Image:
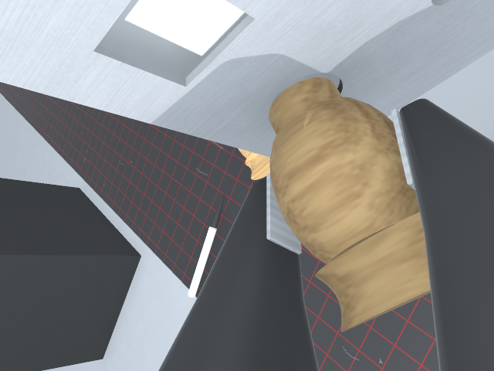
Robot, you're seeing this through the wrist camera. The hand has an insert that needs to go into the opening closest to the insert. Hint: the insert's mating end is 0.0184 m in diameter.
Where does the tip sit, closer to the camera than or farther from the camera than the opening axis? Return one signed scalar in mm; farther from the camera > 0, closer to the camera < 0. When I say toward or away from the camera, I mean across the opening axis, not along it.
-1.3

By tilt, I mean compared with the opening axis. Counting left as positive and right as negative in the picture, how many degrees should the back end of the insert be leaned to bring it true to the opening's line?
6°

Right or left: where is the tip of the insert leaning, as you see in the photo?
left

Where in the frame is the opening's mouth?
[306, 98]

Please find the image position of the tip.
[300, 102]

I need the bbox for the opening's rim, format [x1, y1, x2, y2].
[271, 72, 342, 121]

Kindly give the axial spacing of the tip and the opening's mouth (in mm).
1.0

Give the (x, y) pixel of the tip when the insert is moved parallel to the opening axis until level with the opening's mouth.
[299, 99]
